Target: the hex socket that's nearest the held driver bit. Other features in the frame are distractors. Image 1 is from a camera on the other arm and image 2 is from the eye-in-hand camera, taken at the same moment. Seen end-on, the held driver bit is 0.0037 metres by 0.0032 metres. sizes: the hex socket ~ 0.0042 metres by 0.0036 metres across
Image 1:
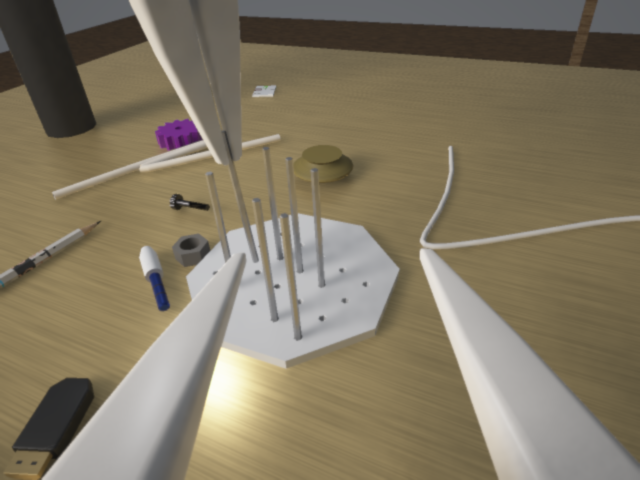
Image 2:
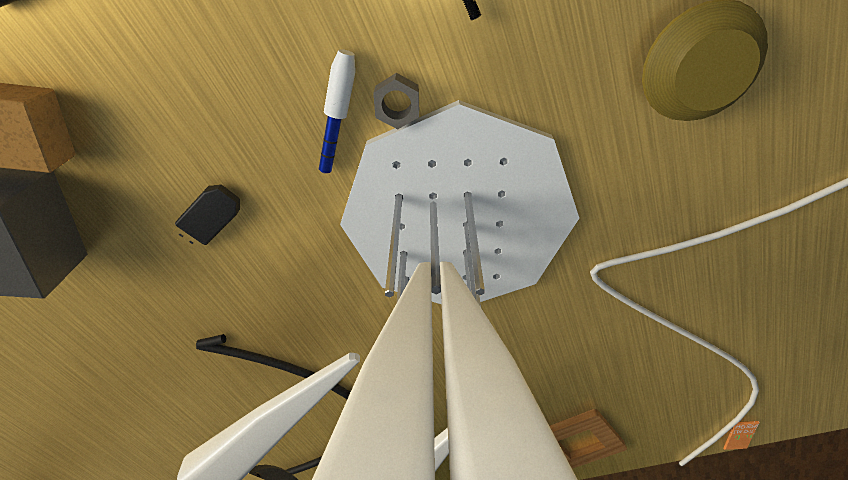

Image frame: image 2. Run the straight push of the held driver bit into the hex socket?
Not yet. Tilt the held driver bit's back end 9 deg away from the camera, pivoting on its tip. Then slide it straight in.
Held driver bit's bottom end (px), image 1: (256, 261)
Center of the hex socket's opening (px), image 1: (258, 272)
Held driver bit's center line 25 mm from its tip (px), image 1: (246, 223)
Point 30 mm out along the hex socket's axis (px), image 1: (250, 230)
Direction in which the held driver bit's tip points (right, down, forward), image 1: [0.14, 0.86, 0.49]
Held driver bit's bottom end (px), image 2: (433, 204)
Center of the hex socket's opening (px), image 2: (433, 196)
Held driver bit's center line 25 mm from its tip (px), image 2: (433, 226)
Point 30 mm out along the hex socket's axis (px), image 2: (433, 229)
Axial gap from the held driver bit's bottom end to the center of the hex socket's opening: 0.80 cm
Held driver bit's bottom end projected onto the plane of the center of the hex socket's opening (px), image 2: (433, 196)
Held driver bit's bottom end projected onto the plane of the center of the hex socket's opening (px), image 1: (257, 272)
